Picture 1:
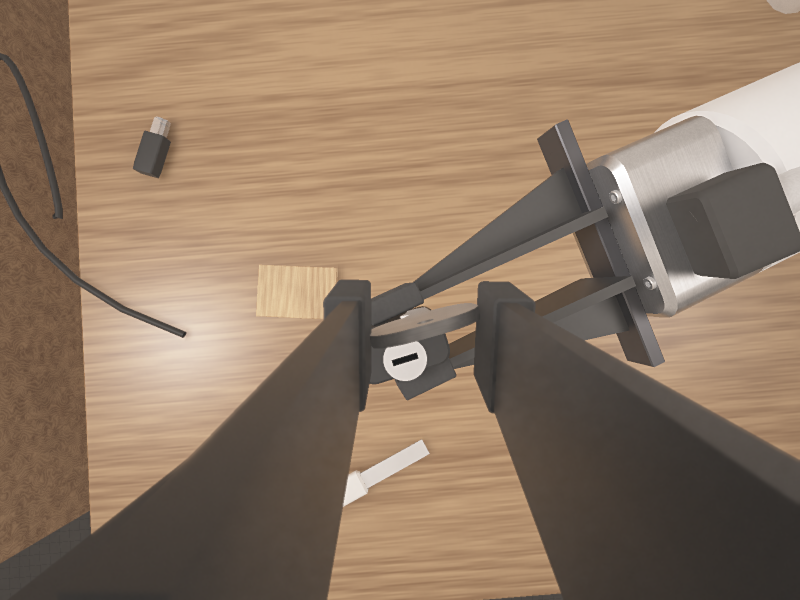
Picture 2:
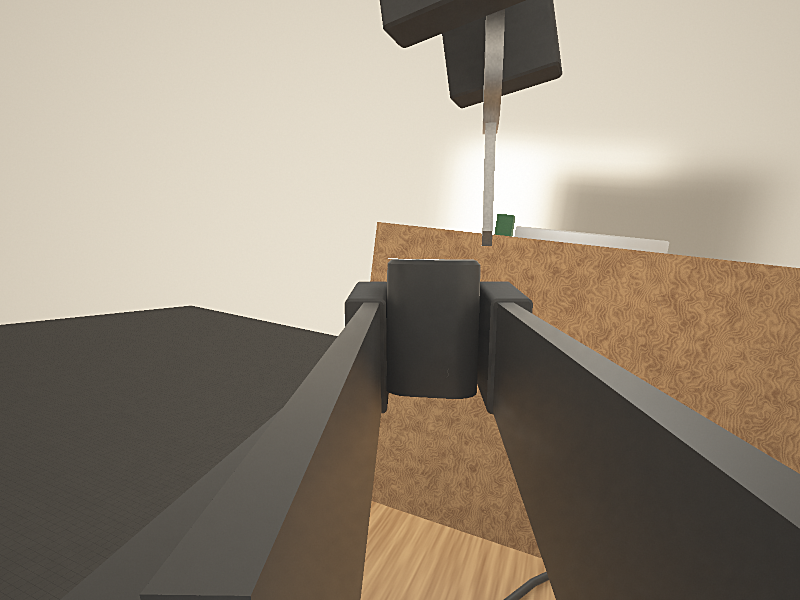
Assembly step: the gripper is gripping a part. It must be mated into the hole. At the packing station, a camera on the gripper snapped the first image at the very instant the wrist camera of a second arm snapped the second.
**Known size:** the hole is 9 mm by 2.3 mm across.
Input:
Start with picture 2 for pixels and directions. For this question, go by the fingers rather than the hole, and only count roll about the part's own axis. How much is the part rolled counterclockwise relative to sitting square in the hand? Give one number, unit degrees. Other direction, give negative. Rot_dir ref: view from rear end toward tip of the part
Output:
16
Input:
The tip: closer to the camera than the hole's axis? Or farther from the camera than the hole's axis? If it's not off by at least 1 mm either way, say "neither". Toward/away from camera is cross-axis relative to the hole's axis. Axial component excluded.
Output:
closer
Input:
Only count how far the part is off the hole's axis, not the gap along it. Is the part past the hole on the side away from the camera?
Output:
No
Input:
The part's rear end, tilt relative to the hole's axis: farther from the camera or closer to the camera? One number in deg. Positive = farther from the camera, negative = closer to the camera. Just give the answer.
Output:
-2
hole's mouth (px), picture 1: (405, 359)
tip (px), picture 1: (411, 312)
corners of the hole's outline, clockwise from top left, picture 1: (391, 360), (416, 352), (418, 358), (393, 366)
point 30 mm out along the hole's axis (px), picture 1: (408, 380)
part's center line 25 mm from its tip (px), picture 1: (418, 319)
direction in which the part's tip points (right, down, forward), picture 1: [-0.05, -0.05, 1.00]
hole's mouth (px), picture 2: (419, 259)
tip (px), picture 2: (486, 246)
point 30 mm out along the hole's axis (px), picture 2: (421, 122)
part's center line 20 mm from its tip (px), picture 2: (489, 145)
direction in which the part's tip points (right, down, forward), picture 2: [-0.01, 0.99, 0.13]
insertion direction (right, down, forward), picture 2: [-0.01, 1.00, 0.10]
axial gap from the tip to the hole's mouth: 3.0 mm
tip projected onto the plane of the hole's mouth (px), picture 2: (486, 260)
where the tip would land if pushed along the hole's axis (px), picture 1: (411, 312)
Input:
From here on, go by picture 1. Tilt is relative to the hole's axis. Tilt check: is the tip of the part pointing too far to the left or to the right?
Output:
left
